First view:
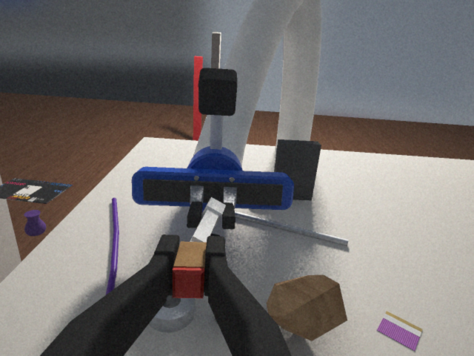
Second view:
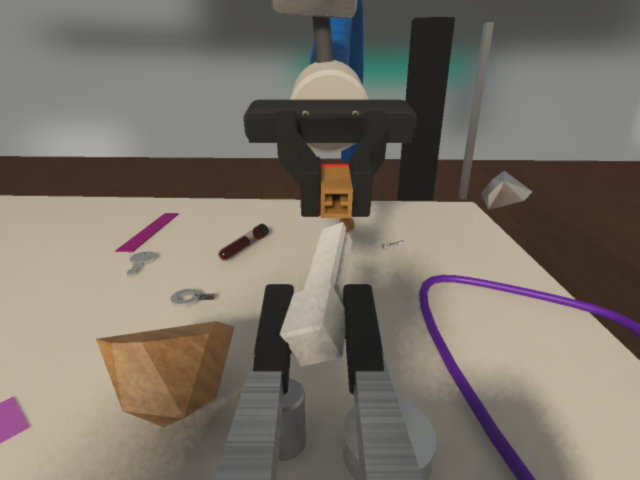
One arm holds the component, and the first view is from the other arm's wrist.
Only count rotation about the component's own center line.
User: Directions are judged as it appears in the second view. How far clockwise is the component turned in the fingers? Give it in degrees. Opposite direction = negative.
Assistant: -26
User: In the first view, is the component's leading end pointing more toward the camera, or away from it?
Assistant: Toward
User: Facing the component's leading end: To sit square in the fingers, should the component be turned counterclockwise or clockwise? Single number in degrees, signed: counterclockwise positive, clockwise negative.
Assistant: 26
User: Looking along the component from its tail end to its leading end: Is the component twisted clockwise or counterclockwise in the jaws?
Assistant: Counterclockwise
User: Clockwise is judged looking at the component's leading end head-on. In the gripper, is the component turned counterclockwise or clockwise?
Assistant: Clockwise
